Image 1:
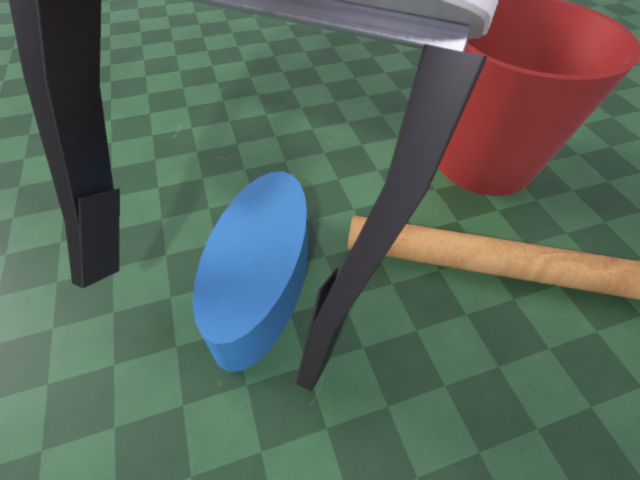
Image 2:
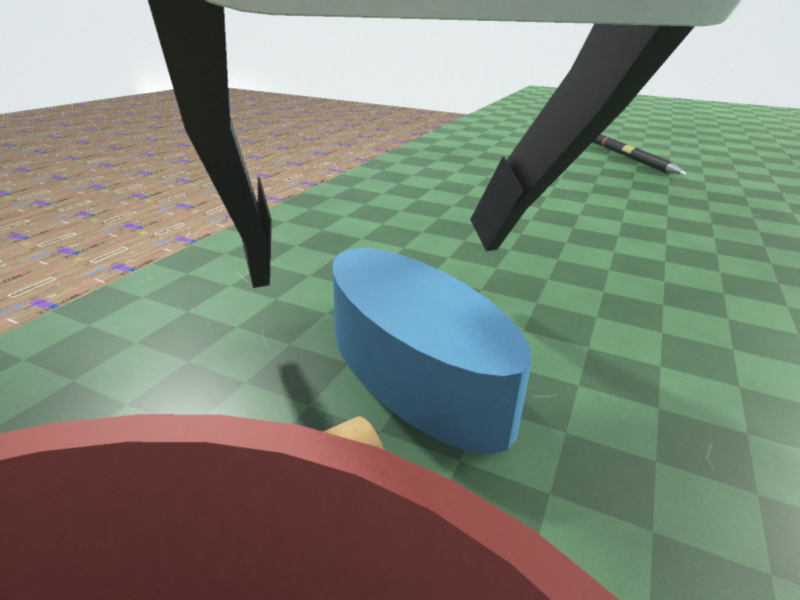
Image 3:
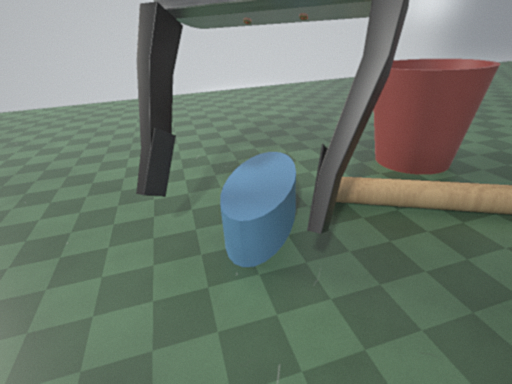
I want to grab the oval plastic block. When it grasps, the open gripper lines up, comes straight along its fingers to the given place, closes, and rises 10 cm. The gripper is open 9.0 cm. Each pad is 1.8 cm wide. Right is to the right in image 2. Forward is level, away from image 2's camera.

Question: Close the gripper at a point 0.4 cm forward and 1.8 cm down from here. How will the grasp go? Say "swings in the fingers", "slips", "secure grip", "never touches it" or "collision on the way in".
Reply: secure grip
